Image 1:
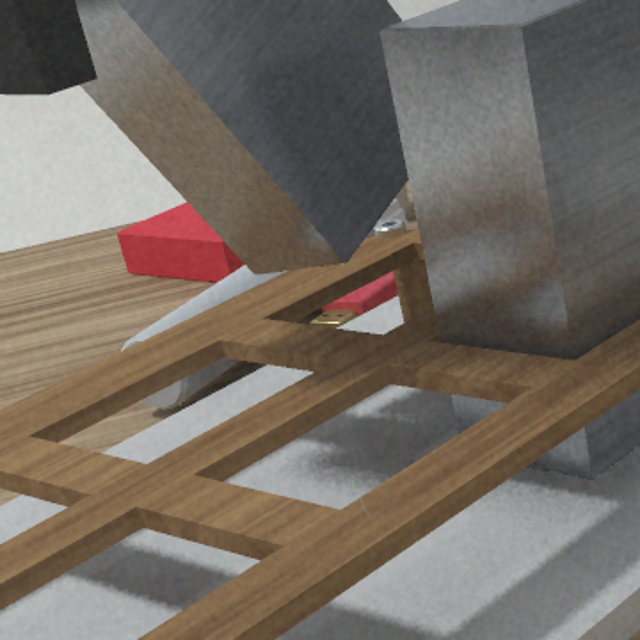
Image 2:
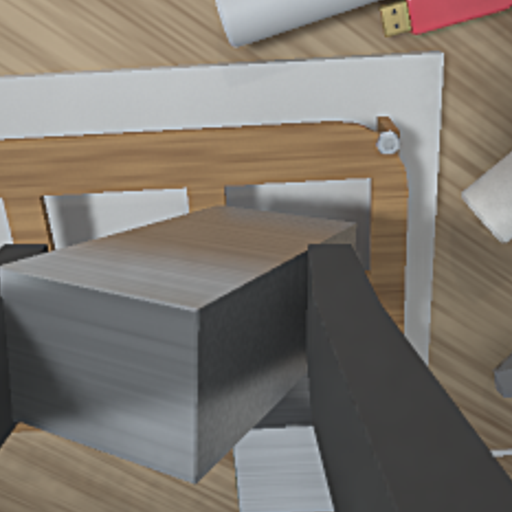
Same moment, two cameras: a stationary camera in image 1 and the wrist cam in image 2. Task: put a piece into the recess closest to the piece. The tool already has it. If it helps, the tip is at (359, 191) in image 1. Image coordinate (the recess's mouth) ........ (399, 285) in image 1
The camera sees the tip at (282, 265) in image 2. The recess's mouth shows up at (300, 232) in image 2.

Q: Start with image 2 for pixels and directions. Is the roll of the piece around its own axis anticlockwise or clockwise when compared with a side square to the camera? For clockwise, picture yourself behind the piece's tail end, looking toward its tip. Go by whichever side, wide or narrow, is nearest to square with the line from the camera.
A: clockwise
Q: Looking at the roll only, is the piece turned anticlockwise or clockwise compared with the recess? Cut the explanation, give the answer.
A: clockwise
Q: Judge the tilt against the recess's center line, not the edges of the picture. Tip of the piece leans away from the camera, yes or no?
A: Yes
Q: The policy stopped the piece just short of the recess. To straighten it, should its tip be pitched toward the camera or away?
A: Its tip should be pitched toward the camera.
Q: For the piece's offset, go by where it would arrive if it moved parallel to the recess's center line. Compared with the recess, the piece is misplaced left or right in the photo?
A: Left
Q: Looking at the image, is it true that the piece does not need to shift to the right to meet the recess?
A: No
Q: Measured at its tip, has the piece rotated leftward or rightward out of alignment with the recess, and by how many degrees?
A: Rightward, 25°
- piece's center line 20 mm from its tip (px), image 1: (278, 94)
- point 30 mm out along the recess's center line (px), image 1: (362, 105)
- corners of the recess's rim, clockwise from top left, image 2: (223, 186), (372, 178), (371, 275), (232, 282)
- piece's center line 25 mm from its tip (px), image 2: (230, 294)
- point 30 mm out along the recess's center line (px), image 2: (305, 286)
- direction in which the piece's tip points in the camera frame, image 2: [0.43, -0.18, 0.89]
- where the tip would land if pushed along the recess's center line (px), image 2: (281, 235)
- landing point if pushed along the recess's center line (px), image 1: (382, 295)
